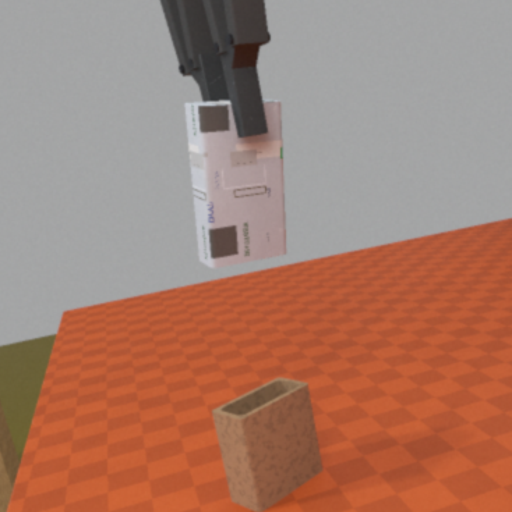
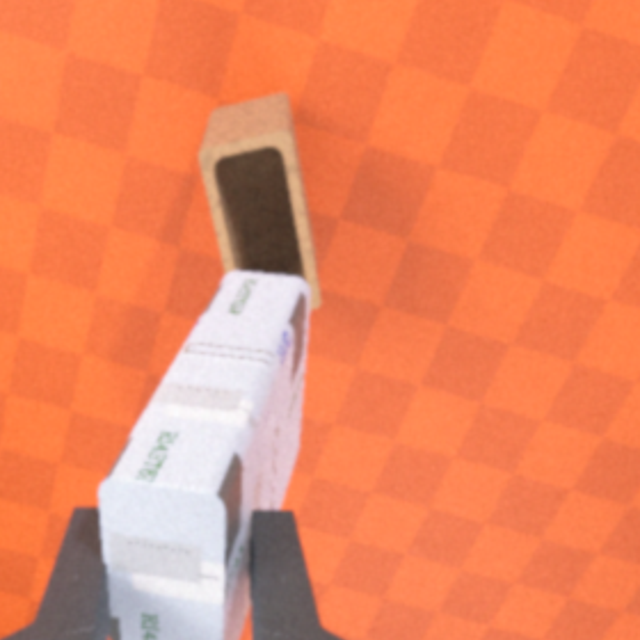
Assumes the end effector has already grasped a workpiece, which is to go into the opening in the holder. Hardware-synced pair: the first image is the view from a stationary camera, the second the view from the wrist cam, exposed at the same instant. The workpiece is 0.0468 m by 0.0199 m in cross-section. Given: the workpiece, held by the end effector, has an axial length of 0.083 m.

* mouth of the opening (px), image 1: (261,396)
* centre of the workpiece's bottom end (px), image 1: (243,256)
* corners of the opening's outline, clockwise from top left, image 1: (218,409), (278,379), (302,384), (241,416)
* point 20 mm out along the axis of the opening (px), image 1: (255,365)
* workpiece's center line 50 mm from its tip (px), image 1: (237,166)
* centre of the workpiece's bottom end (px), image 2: (262,370)
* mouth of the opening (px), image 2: (262,232)
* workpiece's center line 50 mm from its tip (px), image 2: (211,490)
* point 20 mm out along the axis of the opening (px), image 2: (261,254)
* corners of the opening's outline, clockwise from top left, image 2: (210,159), (281,142), (310,300), (244,313)
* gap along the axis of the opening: 83.3 mm
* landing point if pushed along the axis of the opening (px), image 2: (265,254)
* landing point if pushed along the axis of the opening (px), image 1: (269,392)
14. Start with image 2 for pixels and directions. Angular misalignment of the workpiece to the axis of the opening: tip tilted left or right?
right
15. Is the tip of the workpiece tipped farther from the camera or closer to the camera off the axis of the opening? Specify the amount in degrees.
closer, 3°
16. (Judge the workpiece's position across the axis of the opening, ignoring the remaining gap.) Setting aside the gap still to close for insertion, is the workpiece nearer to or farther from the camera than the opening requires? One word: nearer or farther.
farther
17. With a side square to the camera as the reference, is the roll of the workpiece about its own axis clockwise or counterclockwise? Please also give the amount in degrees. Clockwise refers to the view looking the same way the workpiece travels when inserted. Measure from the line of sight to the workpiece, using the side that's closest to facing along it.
counterclockwise, 18°
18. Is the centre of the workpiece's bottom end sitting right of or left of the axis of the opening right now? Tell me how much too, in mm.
right, 1.3 mm
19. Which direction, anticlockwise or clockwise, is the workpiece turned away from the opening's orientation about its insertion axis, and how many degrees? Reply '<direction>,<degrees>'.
clockwise,14
